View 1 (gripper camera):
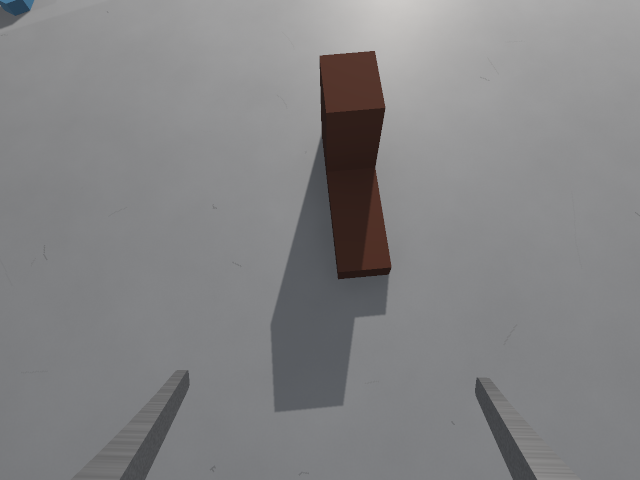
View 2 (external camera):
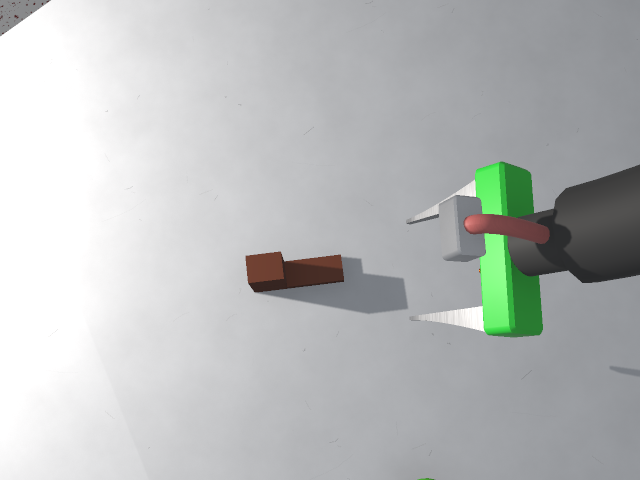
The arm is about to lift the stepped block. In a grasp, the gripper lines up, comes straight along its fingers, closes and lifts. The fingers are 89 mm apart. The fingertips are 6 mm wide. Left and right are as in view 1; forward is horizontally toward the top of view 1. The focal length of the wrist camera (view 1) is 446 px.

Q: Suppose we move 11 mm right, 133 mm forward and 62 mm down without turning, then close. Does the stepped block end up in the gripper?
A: Yes

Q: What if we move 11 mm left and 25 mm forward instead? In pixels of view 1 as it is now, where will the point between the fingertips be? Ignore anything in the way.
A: [298, 303]

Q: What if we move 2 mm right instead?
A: [338, 380]

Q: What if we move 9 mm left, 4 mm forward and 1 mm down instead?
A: [300, 369]

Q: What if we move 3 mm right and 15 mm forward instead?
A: [339, 331]

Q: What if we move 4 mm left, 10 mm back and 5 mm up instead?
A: [319, 414]

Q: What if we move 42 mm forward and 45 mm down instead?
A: [329, 291]

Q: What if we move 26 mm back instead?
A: [331, 476]

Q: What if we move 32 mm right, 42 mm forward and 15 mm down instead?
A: [413, 268]
